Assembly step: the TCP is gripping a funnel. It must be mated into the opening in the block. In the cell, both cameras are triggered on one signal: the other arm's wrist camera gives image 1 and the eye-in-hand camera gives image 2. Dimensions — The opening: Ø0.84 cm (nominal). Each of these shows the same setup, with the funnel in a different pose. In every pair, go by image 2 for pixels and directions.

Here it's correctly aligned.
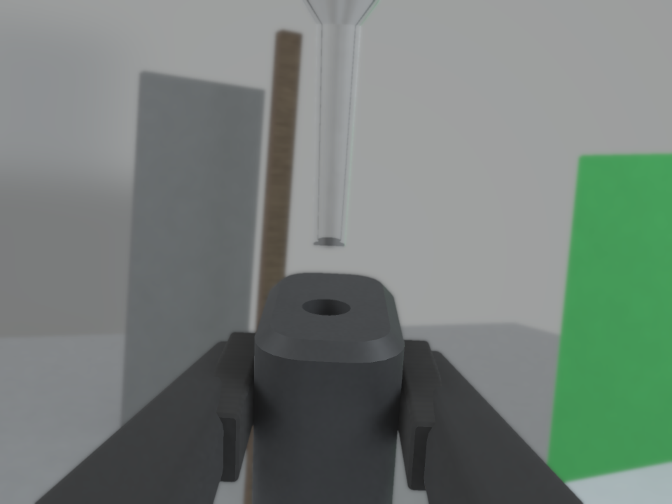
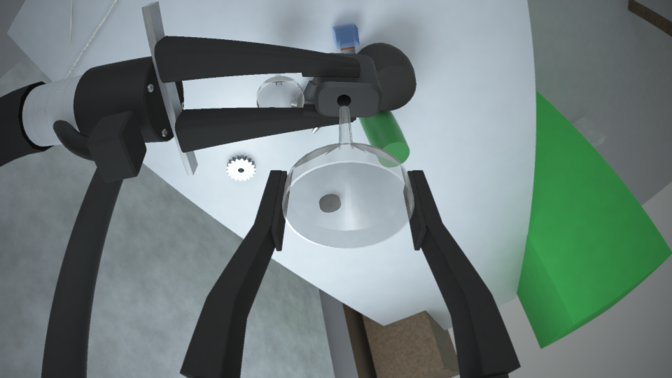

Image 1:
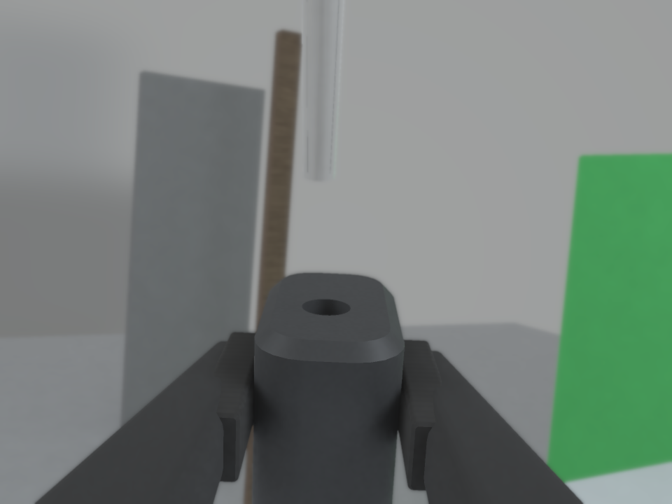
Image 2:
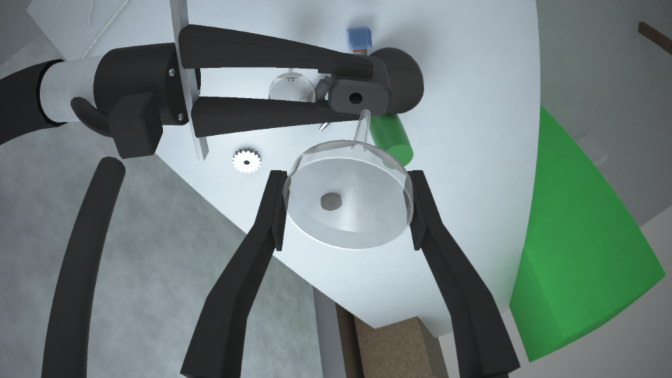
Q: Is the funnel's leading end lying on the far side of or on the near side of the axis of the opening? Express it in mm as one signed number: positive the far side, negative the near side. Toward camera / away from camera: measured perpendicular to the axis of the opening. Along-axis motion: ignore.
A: -1
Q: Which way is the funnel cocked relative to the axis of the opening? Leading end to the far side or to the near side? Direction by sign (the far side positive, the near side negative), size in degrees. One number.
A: +2
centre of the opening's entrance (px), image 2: (355, 98)
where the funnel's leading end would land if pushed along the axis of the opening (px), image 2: (364, 96)
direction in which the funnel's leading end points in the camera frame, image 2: [0.17, -0.67, 0.72]
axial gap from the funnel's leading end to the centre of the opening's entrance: 22 mm

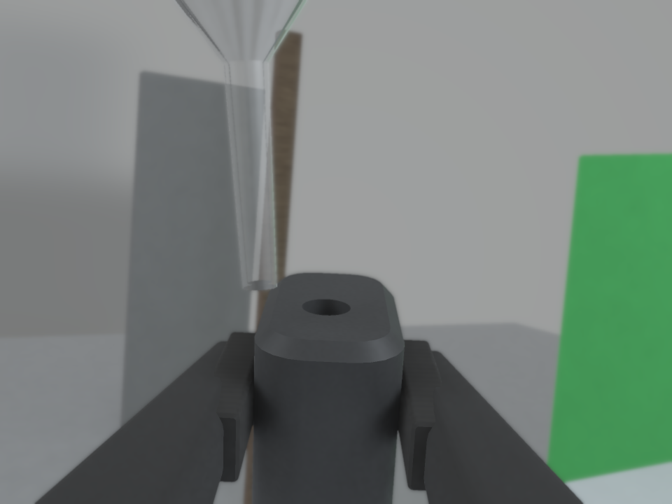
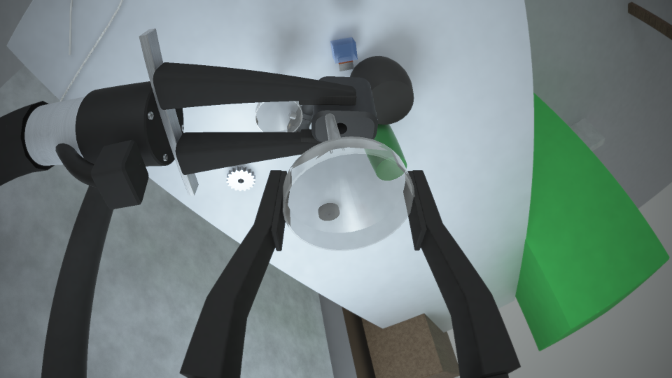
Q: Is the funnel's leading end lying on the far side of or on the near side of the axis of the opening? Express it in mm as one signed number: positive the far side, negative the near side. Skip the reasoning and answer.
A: -11
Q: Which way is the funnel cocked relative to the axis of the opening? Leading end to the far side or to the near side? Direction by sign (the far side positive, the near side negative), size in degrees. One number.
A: +5
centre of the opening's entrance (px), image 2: (340, 128)
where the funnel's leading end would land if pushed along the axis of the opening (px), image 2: (329, 113)
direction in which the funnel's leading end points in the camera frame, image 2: [-0.12, -0.64, 0.76]
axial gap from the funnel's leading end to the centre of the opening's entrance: 5 mm

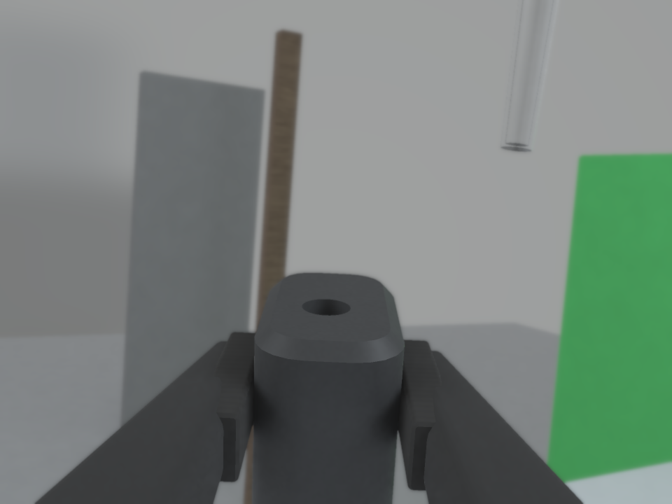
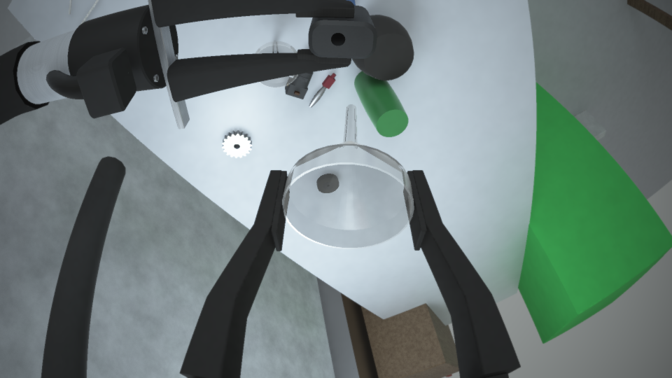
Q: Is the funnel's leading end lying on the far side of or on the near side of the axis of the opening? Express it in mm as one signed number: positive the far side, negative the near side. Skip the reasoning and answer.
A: +33
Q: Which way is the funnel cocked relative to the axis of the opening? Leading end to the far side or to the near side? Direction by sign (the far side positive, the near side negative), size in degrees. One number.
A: -1
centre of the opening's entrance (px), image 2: (338, 39)
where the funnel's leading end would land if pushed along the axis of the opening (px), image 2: (349, 86)
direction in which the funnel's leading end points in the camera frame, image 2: [0.05, -0.72, 0.69]
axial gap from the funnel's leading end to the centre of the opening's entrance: 28 mm
